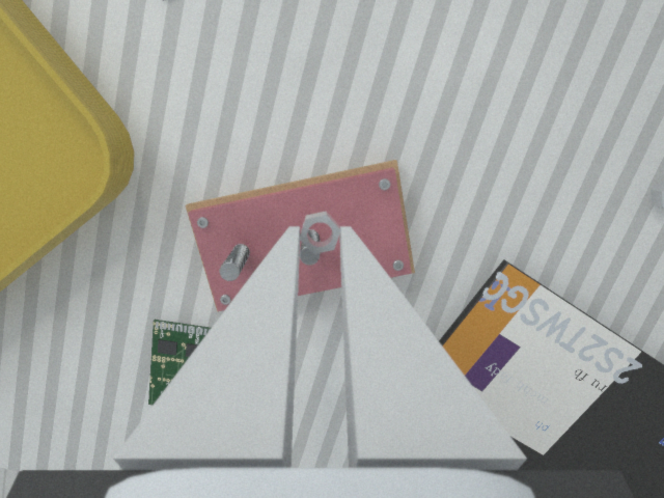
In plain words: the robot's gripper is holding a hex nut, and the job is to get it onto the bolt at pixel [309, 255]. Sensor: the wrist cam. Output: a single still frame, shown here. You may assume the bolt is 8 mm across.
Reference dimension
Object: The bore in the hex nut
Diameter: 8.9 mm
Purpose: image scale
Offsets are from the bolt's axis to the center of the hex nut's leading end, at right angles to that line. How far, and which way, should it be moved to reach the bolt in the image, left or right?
3.4 mm left
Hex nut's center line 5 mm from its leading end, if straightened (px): (319, 233)
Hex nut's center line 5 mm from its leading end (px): (319, 233)
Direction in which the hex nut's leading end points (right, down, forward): [-0.01, -0.27, 0.96]
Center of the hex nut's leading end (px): (319, 230)
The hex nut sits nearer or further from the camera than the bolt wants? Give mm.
Nearer, 12.0 mm.
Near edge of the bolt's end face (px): (310, 246)
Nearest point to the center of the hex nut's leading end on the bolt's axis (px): (309, 261)
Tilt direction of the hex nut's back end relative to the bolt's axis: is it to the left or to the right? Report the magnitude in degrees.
0.7° right
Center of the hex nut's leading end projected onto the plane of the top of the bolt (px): (319, 225)
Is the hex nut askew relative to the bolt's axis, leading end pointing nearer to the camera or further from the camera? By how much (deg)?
0.0°
